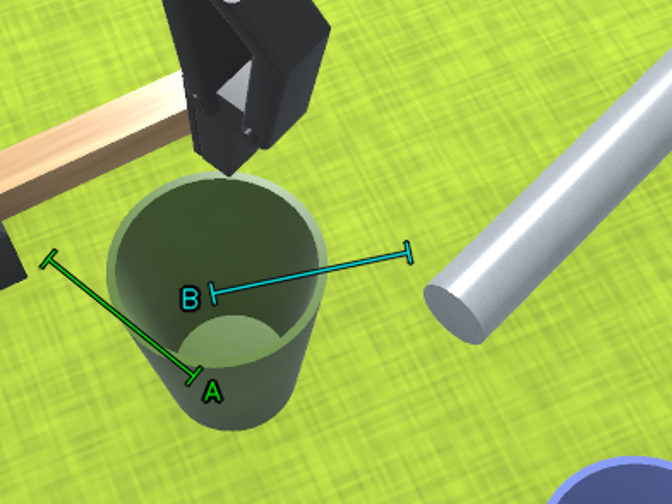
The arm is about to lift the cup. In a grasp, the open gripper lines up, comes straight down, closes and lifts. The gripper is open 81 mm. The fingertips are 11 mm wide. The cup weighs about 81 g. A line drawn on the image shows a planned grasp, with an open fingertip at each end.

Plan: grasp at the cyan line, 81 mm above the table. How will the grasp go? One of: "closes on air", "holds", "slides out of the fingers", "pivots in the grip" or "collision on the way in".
holds
